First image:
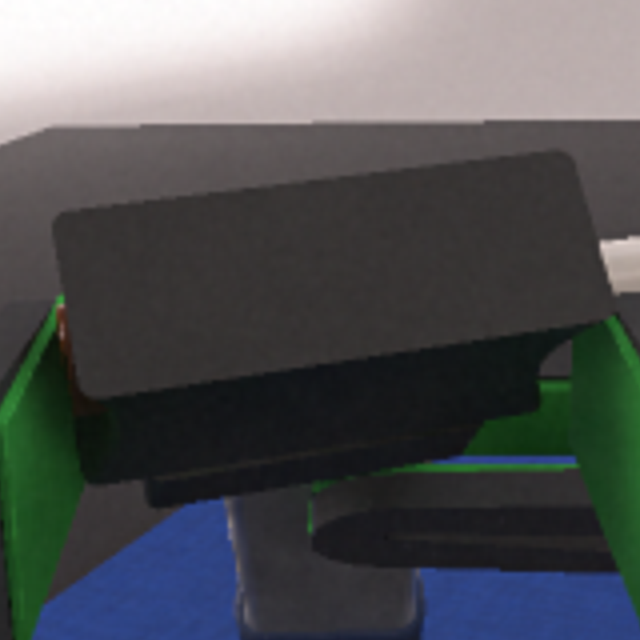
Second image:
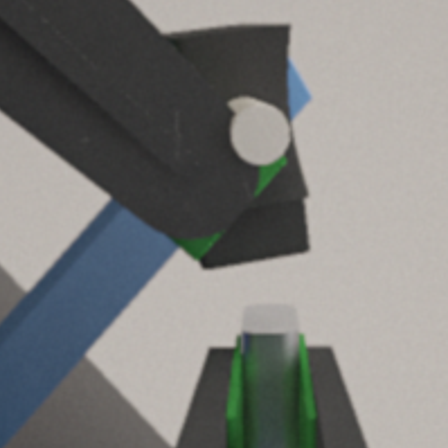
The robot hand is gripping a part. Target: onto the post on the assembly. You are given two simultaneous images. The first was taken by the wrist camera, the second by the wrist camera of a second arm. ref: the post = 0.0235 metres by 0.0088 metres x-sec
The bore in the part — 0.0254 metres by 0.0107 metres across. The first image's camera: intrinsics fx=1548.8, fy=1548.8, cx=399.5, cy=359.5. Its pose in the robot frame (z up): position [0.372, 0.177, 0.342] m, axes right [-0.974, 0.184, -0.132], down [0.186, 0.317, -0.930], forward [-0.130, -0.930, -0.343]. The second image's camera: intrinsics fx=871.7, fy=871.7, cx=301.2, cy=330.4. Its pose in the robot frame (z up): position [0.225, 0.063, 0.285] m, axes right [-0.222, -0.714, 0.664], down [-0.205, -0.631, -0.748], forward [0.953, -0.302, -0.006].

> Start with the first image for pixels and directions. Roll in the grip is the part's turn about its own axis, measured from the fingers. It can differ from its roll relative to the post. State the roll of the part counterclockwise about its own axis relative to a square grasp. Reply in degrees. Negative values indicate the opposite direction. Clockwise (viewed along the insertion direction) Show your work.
Across its leading end, its midline runs from [132, 429] to [447, 378]
Square in the fingers, that would run from [129, 399] to [451, 407]
So it's rolled about 11° counterclockwise
Answer: +11
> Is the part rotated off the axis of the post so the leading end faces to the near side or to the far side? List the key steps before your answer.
Leading end at [293, 403]
30 mm back along its center line: [338, 275]
If it were straight, that would be at [281, 235]
The difference has a component of 39.1 px to the near side
At about 10.87 px/mm, that's 39.1 / 10.87 = 3.6 mm
Its back end leans asin(3.6 / 30) = 7° that way, so its leading end points to the far side
Answer: Far side
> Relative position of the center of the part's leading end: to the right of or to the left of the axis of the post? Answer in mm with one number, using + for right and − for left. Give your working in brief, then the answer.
Leading end at [293, 403], post at [323, 413]
Gap along the axis ≈ 12.4 mm
Pushed straight on, it lands at [297, 456]
Its miss has a component of 28.5 px left
Scale that way ≈ 9.65 px/mm
Offset = 28.5 / 9.65 = 3.0 mm
Answer: -3.0
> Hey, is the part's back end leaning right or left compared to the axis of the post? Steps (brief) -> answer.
Leading end at [293, 403]
30 mm back along its center line: [338, 275]
If it were straight, that would be at [281, 235]
The difference has a component of 54.4 px right
At about 12.75 px/mm, that's 54.4 / 12.75 = 4.3 mm
Its back end leans asin(4.3 / 30) = 8° that way, so its leading end points left
Answer: Right
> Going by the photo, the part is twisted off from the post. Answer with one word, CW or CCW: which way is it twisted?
CCW
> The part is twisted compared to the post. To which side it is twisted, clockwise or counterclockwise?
Counterclockwise
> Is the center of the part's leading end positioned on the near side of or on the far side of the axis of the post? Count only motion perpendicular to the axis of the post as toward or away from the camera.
Near side
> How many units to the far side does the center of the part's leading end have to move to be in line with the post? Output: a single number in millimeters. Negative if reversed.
+4.8
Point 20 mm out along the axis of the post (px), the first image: [320, 319]
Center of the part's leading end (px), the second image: [239, 238]
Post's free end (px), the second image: [270, 317]
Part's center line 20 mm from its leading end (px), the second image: [221, 111]
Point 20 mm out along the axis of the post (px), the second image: [269, 191]
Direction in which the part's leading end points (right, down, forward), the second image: [0.11, 0.93, 0.35]
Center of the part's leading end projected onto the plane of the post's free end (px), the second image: [240, 314]
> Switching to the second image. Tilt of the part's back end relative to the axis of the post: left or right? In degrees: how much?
7 degrees left
